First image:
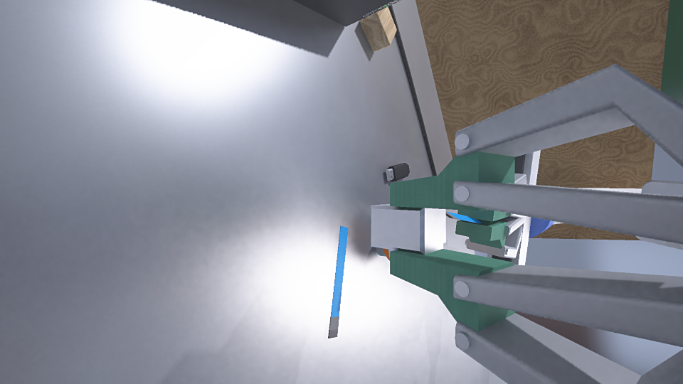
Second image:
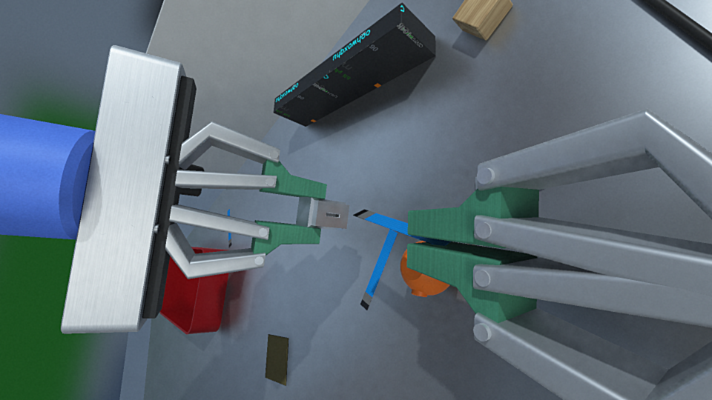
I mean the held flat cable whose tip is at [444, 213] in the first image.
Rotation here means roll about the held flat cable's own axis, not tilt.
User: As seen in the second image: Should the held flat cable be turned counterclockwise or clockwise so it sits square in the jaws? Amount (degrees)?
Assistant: clockwise, 23°
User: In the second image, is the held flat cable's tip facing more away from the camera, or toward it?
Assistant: away
